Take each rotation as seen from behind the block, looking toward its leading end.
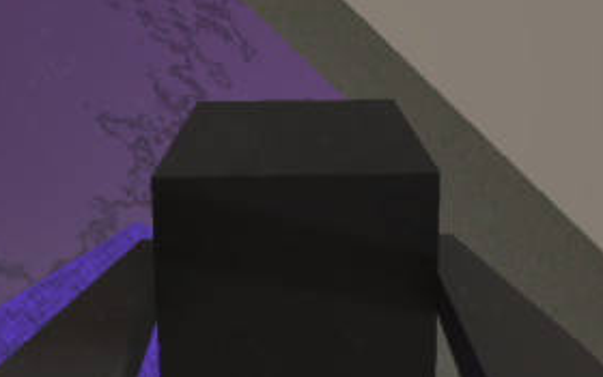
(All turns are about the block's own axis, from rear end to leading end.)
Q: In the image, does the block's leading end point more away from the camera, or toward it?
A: away
